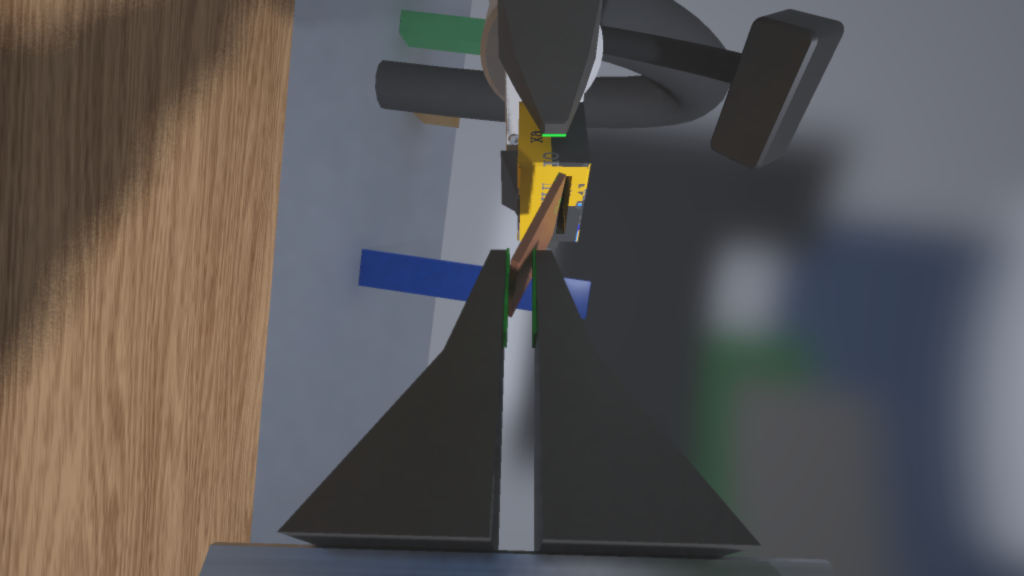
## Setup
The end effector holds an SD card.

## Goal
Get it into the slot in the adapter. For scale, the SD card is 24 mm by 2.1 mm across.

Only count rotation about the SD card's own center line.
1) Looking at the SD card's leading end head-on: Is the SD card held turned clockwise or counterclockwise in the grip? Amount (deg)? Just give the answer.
5 degrees counterclockwise
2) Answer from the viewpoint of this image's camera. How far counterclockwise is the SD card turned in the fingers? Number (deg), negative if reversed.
-5
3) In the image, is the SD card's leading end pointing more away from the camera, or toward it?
away
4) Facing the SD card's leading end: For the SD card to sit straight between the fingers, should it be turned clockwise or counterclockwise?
clockwise
